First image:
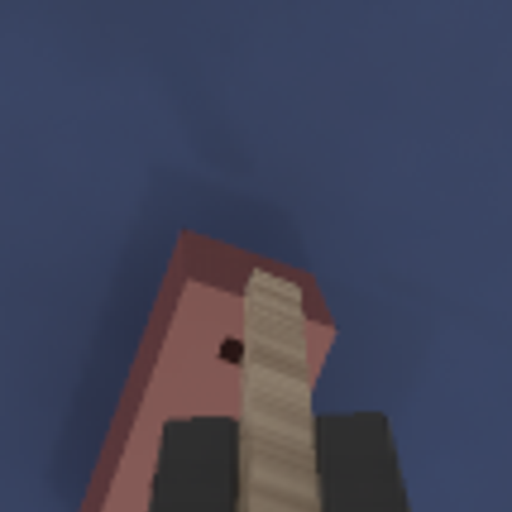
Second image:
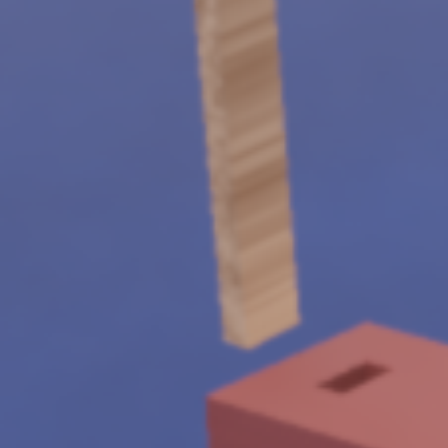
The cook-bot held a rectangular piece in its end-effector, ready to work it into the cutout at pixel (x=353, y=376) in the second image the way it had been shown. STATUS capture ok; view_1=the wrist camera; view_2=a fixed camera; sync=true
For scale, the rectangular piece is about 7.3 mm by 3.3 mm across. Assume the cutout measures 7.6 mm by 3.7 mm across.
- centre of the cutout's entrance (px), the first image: (245, 355)
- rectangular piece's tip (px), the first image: (272, 287)
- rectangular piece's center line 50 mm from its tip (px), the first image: (276, 422)
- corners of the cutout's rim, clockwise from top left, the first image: (225, 336), (273, 352), (264, 374), (217, 358)
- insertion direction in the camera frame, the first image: [-0.14, -0.36, 0.92]
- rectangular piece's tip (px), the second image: (261, 331)
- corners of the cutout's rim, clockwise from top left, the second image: (313, 384), (365, 360), (393, 368), (341, 393)
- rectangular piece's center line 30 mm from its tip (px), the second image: (238, 47)
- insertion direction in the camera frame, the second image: [0.05, 0.90, 0.42]
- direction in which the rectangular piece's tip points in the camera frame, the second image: [0.07, 0.87, 0.49]
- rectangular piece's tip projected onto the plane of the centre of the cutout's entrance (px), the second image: (262, 351)
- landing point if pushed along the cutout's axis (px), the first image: (271, 283)
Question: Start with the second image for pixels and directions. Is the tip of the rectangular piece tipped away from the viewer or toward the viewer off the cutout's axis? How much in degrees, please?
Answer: away, 4.7°
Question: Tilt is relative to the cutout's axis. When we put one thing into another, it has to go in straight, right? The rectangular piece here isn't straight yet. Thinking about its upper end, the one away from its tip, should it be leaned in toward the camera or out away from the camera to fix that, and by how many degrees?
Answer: Out away from the camera, 4.7 degrees.
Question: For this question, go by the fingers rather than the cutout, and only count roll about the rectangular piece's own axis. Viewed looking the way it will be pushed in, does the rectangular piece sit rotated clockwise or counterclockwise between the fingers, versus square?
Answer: clockwise
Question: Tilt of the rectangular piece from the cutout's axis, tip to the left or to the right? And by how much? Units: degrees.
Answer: right, 1.3°
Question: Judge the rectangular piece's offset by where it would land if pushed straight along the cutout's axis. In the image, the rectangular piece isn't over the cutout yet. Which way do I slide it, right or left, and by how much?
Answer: Right, 8.8 mm
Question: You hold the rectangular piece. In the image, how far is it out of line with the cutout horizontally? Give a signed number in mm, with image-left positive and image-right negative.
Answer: +8.8 mm
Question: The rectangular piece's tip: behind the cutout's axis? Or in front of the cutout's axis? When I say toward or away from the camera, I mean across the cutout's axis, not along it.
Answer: behind
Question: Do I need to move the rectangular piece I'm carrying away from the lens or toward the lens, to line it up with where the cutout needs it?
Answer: I need to move it toward the lens.
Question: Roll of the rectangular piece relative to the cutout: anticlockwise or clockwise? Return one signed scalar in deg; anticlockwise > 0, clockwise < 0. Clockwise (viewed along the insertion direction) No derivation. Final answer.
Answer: -1.8
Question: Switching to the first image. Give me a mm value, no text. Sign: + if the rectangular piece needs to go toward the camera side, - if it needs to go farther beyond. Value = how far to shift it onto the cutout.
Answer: -9.9
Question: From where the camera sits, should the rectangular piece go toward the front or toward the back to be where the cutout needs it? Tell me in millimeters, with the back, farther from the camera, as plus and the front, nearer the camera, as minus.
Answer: +9.9 mm
